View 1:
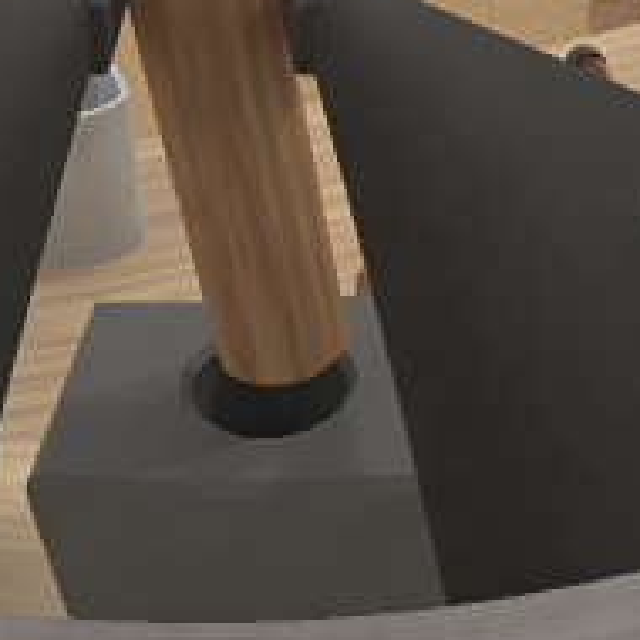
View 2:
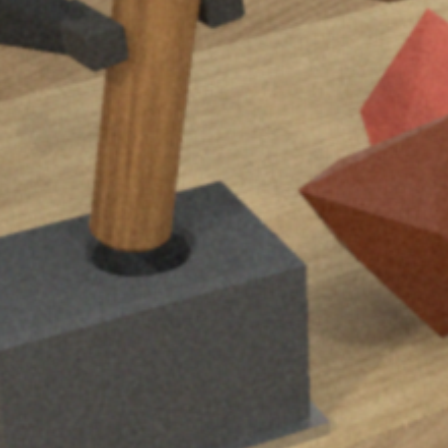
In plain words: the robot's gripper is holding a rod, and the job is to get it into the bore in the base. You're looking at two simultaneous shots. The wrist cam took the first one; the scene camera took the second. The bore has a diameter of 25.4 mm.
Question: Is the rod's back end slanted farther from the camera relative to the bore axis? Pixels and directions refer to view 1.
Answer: Yes
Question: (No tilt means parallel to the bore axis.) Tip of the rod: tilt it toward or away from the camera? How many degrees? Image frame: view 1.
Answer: Away, 5°
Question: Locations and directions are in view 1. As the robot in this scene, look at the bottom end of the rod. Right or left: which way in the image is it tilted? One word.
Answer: right
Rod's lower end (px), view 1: [286, 354]
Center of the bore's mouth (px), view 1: [268, 378]
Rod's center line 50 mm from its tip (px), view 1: [217, 58]
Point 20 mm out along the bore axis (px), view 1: [261, 278]
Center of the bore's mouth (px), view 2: [140, 247]
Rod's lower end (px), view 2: [129, 235]
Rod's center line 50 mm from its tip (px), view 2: [149, 54]
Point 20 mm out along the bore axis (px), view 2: [136, 176]
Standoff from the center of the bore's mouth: 4.5 mm
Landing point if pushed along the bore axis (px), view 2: [130, 250]
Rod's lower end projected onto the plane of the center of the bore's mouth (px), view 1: [287, 376]
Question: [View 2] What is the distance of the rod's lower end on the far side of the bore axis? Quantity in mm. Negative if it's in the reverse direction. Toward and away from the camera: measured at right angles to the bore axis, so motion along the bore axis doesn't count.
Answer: -1.4
